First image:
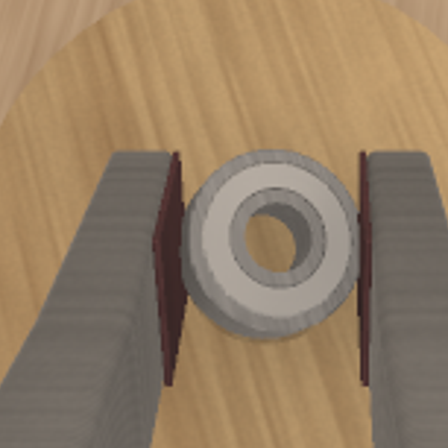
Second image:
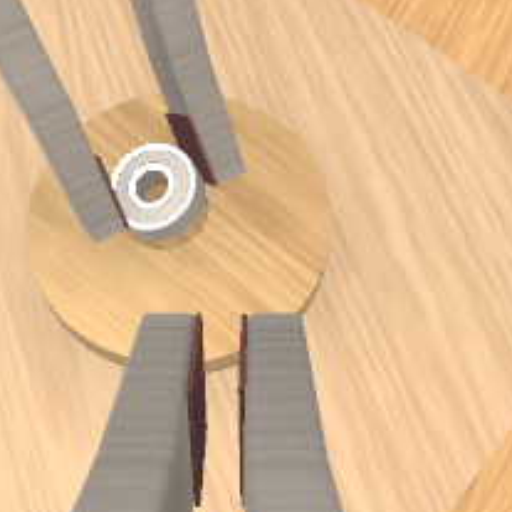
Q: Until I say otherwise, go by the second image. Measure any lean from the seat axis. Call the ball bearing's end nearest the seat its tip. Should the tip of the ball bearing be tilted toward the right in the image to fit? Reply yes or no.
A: no
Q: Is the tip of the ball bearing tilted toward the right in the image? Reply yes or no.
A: yes
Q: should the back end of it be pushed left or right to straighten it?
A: right
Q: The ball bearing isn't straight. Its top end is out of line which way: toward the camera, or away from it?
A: toward
